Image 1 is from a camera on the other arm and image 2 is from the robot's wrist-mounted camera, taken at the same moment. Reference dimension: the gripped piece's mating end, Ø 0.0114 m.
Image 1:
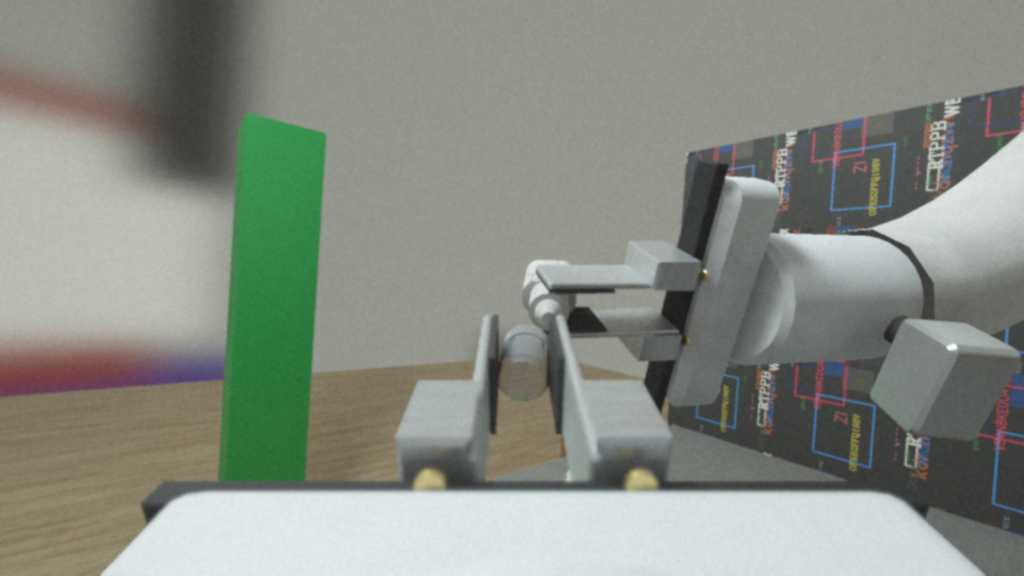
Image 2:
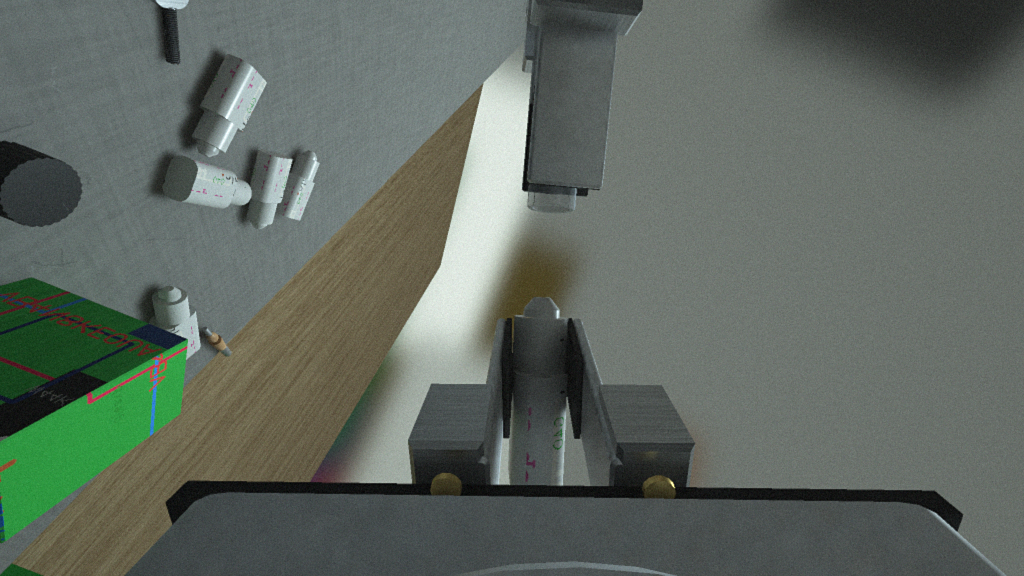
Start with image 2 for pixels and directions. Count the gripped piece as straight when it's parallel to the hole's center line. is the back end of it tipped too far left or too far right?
right

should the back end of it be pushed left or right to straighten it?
left

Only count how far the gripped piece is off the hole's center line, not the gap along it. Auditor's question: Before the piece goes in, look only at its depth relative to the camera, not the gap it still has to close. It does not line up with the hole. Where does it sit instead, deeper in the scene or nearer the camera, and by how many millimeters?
Nearer the camera, 7.2 mm
